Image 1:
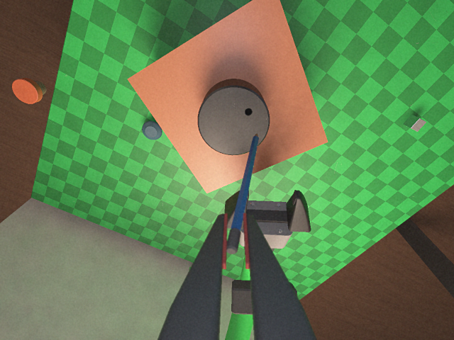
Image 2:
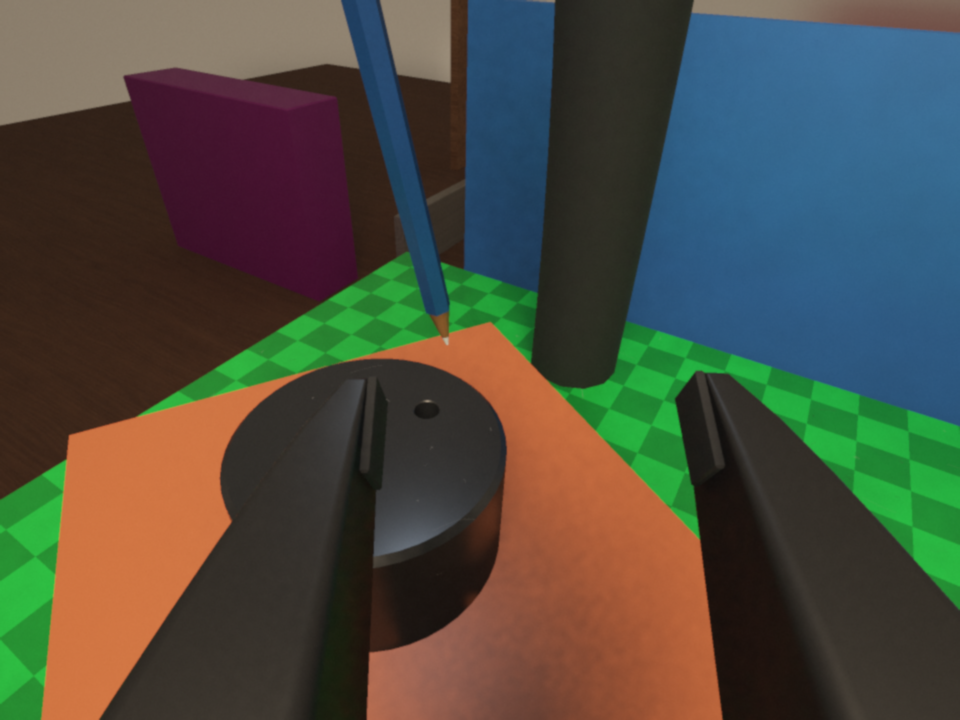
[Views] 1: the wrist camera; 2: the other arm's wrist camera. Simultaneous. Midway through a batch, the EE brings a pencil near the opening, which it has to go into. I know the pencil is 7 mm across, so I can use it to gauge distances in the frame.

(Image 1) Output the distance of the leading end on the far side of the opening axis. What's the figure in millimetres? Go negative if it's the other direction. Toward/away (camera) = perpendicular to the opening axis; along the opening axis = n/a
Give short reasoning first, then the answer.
Image 1: leading end at (257, 133), opening at (248, 111)
Image 2: leading end at (447, 344), opening at (426, 409)
Let g be the gap along the axis, d the offset away from image 1's camera, and s the offset to the right in image 1
s ≈ 4.2 mm
In image 1 it looks 23.2 mm out along the axis: 0.29 g + 0.96 d - 0.02 s = 23.2
In image 2 it looks 17.7 mm out along the axis: 0.74 g - 0.67 d + 0.11 s = 17.7
Solving: g = 35.5 mm, d = 13.5 mm
Answer: 13.5
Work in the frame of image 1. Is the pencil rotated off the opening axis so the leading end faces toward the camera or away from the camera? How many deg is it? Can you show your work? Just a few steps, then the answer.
Leading end at (257, 133)
50 mm back along its center line: (251, 158)
If it were straight, that would be at (262, 153)
The difference has a component of 2.3 px away from the camera
At about 1.0 px/mm, that's 2.3 / 1.0 = 2.3 mm
Its tail end leans asin(2.3 / 50) = 3° that way, so its leading end points toward the camera
Answer: Toward, 3°
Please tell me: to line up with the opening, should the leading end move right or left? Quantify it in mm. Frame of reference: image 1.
Left, 4.2 mm
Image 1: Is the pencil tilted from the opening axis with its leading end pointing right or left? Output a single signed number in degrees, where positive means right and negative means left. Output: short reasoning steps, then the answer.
Leading end at (257, 133)
50 mm back along its center line: (251, 158)
If it were straight, that would be at (262, 153)
The difference has a component of 11.2 px left
At about 1.14 px/mm, that's 11.2 / 1.14 = 9.8 mm
Its tail end leans asin(9.8 / 50) = 11° that way, so its leading end points right
Answer: 11
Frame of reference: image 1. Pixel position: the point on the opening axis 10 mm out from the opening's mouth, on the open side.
(249, 114)
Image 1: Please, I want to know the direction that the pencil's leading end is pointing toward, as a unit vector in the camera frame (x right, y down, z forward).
[0.20, -0.57, 0.79]
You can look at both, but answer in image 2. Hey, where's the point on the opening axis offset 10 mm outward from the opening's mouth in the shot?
(425, 386)
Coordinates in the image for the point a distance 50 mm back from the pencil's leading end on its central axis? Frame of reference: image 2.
(403, 172)
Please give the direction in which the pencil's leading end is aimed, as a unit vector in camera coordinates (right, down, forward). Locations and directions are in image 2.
[0.15, 0.73, 0.66]
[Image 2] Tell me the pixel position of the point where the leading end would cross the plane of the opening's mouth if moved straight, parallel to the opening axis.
(447, 436)
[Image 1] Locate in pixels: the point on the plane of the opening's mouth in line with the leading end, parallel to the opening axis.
(254, 122)
